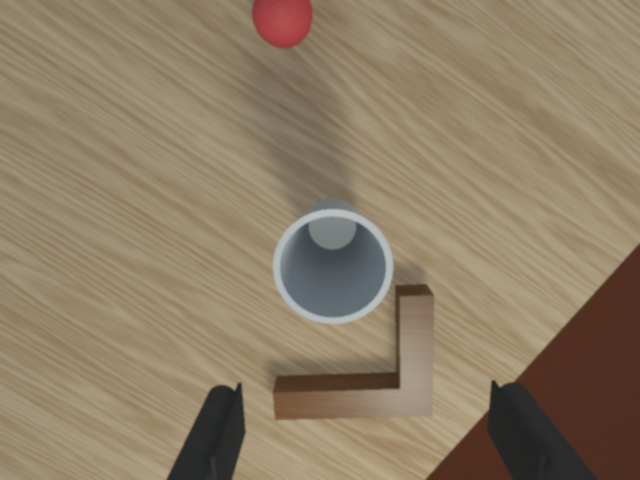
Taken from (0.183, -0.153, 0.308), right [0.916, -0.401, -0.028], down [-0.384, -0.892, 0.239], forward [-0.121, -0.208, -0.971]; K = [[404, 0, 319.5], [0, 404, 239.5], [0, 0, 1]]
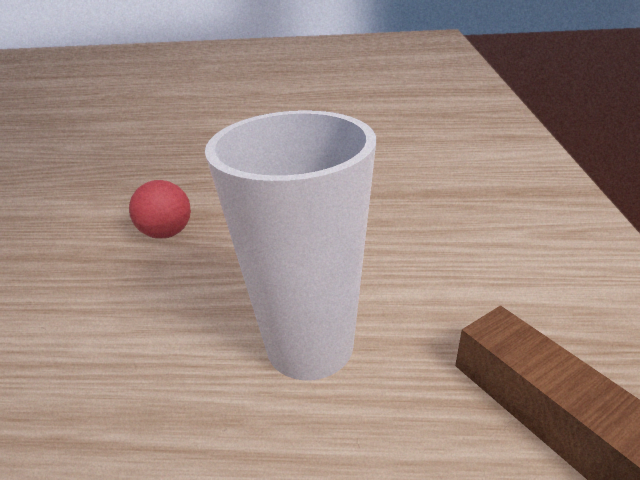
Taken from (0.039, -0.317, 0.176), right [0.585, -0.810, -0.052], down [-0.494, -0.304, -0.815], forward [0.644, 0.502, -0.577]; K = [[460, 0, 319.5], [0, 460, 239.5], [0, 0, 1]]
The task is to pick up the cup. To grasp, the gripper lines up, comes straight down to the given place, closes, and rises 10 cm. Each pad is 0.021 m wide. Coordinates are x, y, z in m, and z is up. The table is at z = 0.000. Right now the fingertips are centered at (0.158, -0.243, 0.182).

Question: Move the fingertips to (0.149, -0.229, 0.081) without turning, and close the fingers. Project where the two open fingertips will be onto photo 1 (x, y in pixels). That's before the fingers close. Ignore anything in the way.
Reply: (255, 285) and (401, 283)

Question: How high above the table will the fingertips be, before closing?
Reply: 0.081 m

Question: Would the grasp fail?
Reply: No
